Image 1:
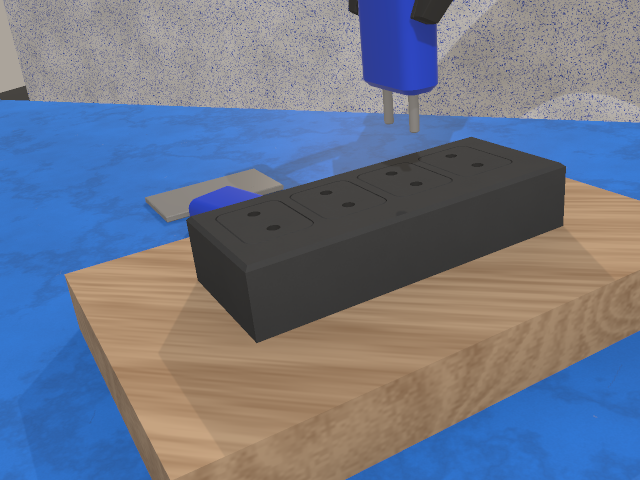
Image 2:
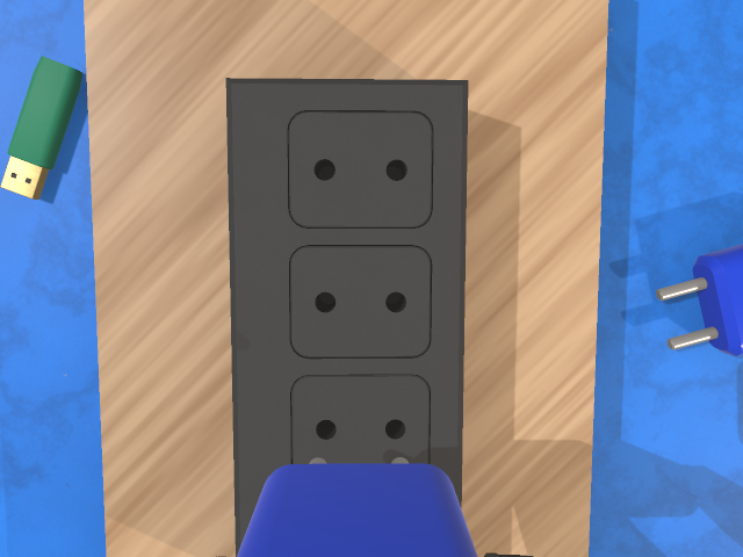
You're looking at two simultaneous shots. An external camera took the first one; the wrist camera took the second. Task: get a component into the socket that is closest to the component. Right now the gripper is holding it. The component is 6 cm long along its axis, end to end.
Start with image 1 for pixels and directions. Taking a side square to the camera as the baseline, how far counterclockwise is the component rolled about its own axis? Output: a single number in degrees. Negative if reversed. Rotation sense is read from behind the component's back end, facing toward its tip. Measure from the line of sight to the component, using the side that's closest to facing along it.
+35
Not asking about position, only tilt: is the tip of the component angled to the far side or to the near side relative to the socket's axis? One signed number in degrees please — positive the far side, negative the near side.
0
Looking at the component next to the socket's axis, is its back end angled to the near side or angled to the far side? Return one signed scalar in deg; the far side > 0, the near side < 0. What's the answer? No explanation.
0
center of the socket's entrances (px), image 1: (403, 178)
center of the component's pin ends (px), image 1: (401, 127)
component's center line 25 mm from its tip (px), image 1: (398, 70)
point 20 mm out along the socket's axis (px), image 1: (401, 135)
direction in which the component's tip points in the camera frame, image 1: [0.09, 0.91, 0.41]
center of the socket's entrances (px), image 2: (360, 429)
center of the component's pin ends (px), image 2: (359, 465)
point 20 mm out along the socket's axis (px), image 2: (361, 458)
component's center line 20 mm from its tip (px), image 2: (358, 507)
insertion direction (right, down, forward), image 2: [-0.03, -0.09, 1.00]
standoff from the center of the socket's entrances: 23.9 mm
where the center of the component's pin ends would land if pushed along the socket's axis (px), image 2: (358, 429)
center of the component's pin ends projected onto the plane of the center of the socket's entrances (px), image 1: (404, 178)
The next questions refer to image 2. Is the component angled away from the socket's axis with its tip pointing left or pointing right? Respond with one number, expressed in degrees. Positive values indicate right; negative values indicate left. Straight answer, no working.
+1
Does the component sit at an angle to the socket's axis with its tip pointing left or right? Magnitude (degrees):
right, 1°
